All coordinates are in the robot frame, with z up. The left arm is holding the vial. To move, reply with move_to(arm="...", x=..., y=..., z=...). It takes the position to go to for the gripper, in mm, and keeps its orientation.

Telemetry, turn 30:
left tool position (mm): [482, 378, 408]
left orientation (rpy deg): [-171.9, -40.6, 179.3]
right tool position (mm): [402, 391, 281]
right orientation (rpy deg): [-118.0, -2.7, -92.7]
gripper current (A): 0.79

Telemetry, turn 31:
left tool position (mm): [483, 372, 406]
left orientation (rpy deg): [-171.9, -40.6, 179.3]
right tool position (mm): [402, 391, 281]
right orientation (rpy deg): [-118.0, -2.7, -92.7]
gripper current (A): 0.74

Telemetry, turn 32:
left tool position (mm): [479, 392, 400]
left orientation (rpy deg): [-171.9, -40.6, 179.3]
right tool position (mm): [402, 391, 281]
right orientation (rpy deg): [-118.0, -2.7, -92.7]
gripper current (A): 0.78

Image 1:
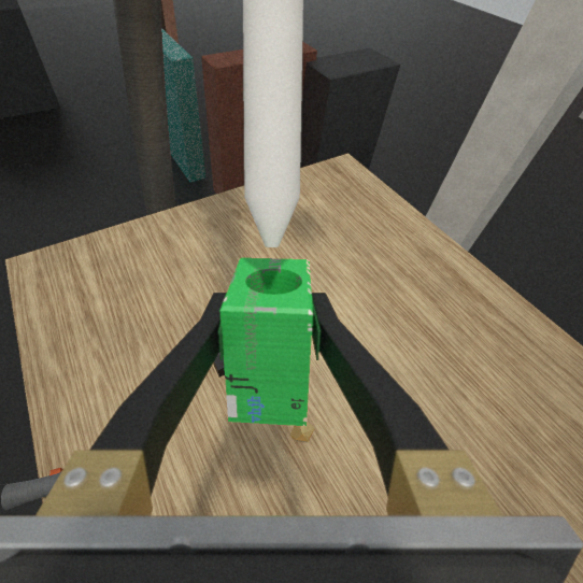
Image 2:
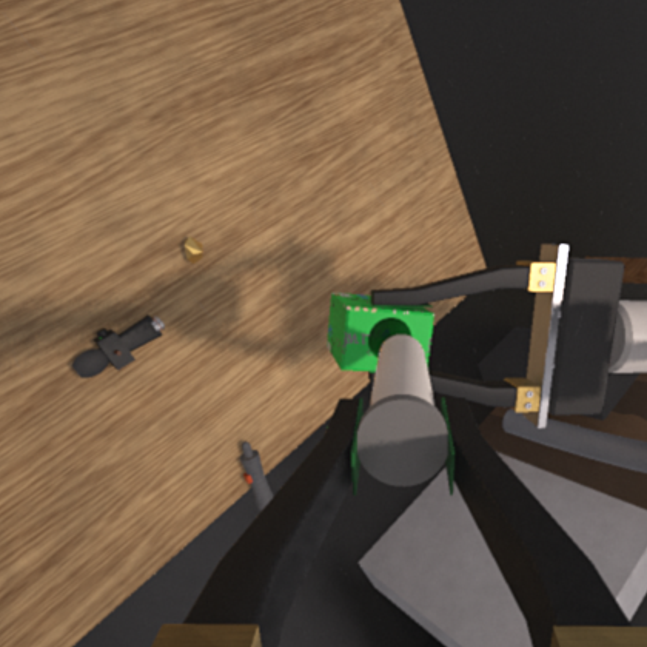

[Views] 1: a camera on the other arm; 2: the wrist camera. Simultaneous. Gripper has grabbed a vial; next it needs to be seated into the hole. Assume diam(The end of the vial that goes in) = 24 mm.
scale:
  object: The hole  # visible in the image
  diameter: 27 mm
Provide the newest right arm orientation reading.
[-118.0, -2.7, -92.7]
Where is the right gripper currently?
[402, 391, 281]
